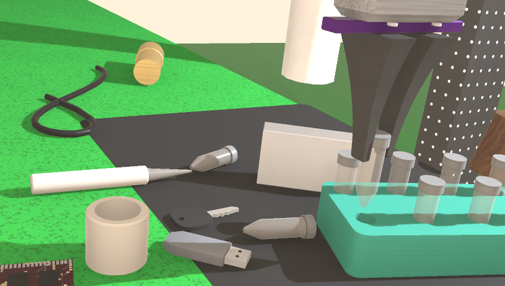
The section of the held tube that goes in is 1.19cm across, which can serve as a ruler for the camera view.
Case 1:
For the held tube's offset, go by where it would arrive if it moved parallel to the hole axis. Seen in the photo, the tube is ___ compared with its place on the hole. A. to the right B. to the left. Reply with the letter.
B
